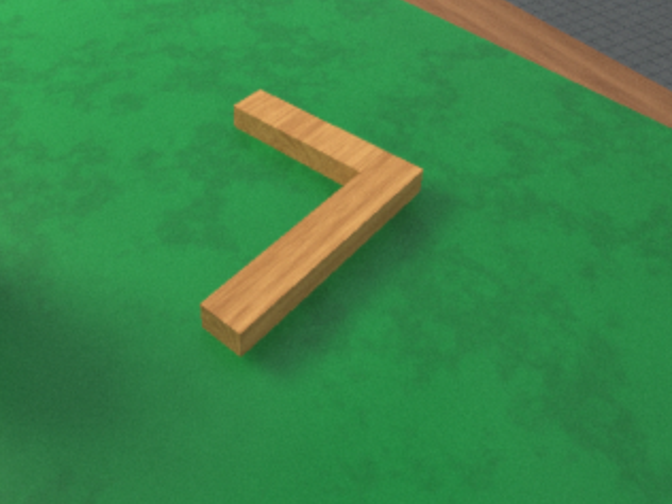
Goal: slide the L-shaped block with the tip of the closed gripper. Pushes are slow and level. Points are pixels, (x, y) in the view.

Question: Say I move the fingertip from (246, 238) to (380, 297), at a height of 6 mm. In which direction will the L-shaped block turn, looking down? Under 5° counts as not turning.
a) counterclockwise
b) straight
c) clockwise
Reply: a
